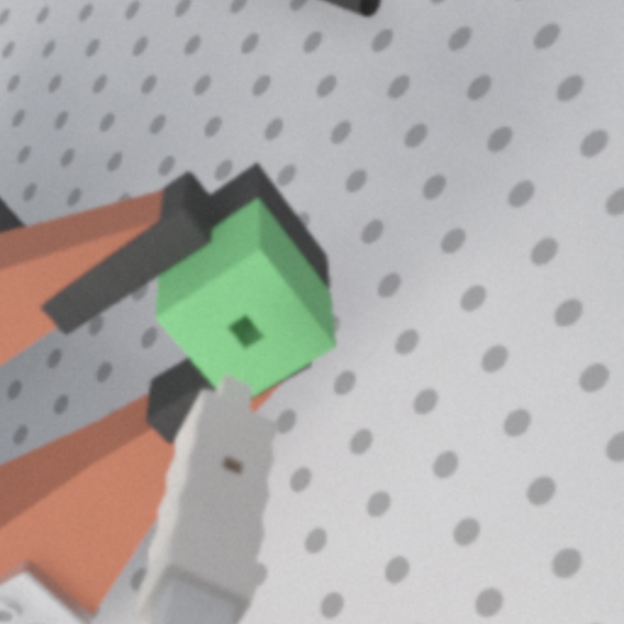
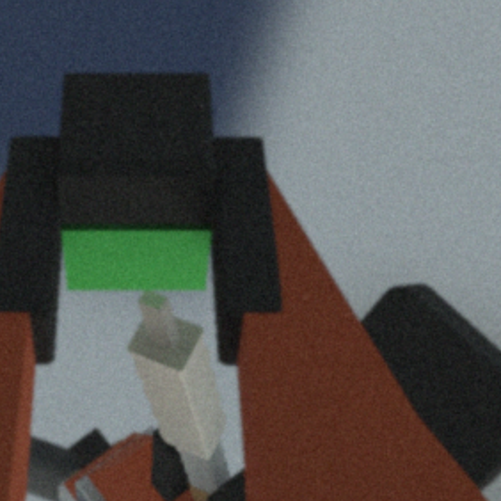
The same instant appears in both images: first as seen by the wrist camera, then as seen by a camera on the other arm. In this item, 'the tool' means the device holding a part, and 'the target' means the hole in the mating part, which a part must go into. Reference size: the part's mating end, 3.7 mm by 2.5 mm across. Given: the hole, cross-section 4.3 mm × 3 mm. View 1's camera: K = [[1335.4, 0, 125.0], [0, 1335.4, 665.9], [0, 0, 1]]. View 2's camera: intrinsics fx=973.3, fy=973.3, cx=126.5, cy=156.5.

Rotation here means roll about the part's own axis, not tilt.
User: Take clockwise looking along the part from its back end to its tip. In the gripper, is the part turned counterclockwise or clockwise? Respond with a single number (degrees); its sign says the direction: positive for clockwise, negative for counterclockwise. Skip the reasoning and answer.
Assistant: 24.6

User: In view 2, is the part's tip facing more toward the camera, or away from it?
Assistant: toward
